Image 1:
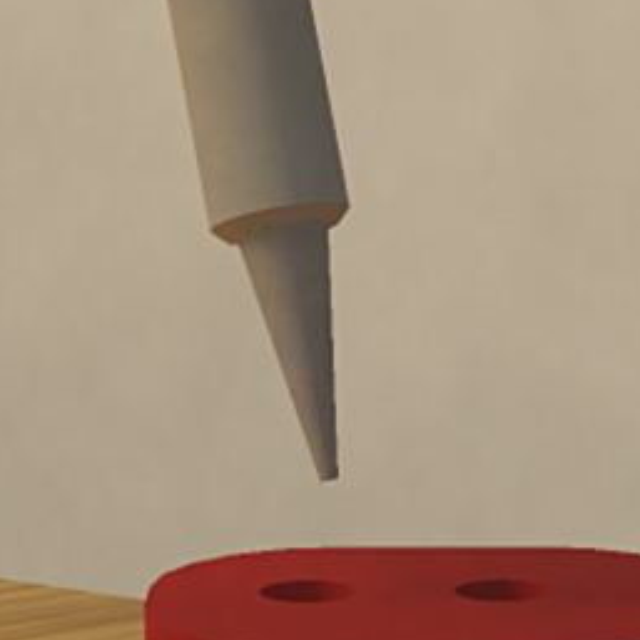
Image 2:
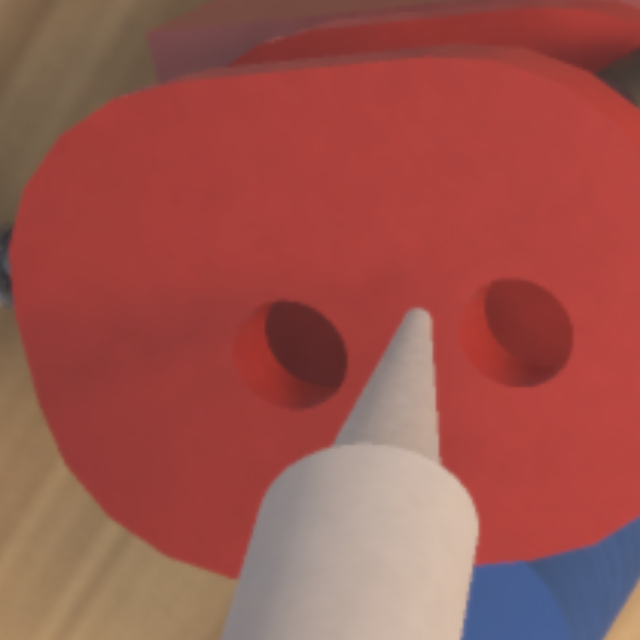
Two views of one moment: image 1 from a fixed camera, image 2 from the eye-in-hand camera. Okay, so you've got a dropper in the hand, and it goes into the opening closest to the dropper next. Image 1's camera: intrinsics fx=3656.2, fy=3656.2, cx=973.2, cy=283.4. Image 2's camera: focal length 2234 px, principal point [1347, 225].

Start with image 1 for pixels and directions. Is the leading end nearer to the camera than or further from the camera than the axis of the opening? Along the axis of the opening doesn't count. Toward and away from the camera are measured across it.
Nearer
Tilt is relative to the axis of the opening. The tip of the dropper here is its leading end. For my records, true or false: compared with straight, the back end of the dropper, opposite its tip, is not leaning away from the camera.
False
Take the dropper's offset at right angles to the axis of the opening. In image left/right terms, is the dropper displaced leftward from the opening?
No
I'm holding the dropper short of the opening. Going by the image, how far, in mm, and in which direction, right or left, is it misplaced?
1.5 mm, right
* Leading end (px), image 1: [329, 479]
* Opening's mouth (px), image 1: [307, 591]
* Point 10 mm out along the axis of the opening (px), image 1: [308, 461]
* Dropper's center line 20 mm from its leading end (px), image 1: [280, 217]
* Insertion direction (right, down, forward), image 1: [-0.03, 0.99, 0.15]
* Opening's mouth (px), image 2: [516, 333]
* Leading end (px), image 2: [418, 318]
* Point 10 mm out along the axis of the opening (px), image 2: [455, 384]
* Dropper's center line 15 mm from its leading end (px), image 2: [382, 470]
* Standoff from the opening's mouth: 0.0094 m
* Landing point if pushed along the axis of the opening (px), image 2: [478, 274]
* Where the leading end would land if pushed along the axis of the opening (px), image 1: [328, 603]
